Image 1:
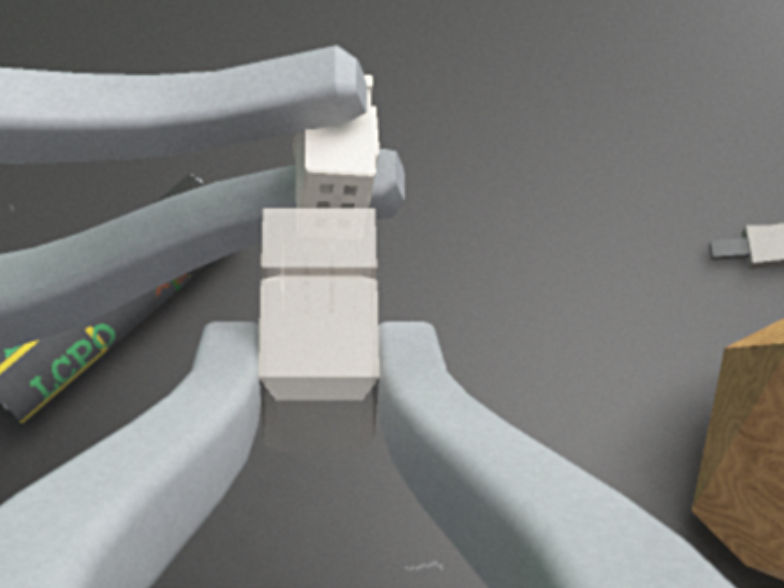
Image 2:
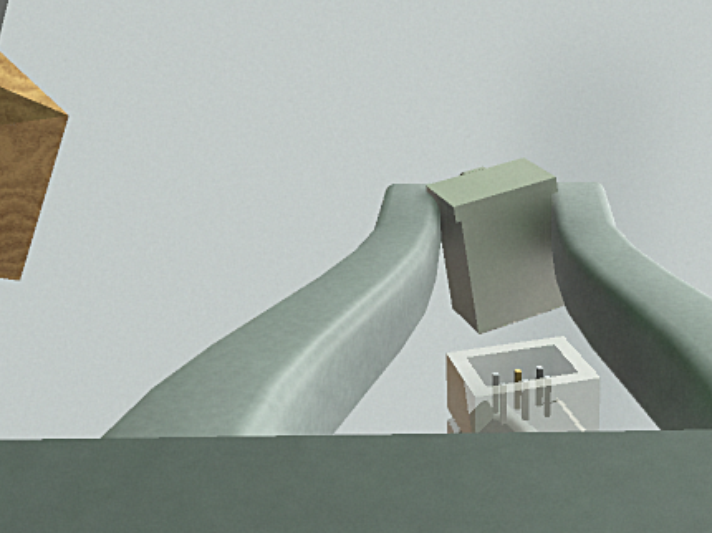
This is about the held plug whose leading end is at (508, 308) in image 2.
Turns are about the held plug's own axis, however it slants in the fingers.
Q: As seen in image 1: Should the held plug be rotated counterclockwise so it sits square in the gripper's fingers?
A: Yes

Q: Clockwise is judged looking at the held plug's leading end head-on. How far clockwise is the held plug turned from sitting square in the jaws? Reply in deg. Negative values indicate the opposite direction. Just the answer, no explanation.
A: 24

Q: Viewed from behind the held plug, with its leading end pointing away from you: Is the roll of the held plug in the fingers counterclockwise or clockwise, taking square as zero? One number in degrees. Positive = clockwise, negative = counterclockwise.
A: -24
